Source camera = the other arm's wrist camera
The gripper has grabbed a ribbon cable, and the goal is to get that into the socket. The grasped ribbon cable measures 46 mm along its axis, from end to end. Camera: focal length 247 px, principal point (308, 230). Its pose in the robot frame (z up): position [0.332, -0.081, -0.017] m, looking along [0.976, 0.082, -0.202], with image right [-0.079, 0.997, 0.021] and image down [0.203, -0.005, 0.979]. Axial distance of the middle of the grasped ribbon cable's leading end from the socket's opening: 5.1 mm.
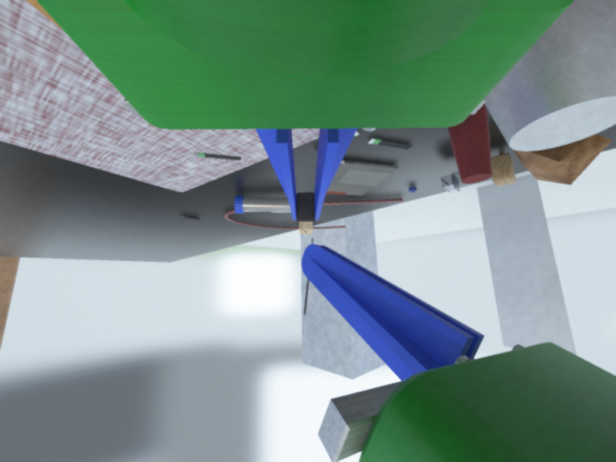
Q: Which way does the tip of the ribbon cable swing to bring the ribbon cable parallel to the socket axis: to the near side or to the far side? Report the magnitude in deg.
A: Far side, 5 degrees

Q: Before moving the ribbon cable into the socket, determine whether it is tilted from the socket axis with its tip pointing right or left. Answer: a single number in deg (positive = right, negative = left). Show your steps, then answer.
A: Tip at (312, 238)
30 mm back along its center line: (307, 287)
If it were straight, that would be at (313, 287)
The difference has a component of 6.3 px left
At about 1.67 px/mm, that's 6.3 / 1.67 = 3.8 mm
Its tail end leans asin(3.8 / 30) = 7° that way, so its tip points right
Answer: 7

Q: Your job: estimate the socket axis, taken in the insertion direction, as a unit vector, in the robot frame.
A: [-0.01, 0.00, -1.00]

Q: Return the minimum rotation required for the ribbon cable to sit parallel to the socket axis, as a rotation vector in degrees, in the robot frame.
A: [-7, -6, 0]

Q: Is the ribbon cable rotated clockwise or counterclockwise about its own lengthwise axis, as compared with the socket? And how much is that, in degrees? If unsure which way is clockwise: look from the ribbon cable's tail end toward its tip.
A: Hard to tell from this view: somewhere between 23 degrees clockwise and 16 degrees counterclockwise. A closer look or another angle would help.

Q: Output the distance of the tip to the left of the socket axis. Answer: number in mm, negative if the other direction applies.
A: -4.2

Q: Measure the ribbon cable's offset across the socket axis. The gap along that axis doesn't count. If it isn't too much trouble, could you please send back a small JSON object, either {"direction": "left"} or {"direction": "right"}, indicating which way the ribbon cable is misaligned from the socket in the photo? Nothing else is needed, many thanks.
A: {"direction": "right"}

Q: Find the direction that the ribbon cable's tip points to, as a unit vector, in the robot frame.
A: [-0.11, 0.12, -0.99]
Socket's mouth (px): (305, 232)
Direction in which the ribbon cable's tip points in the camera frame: [0.11, -0.99, 0.10]
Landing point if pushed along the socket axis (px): (312, 229)
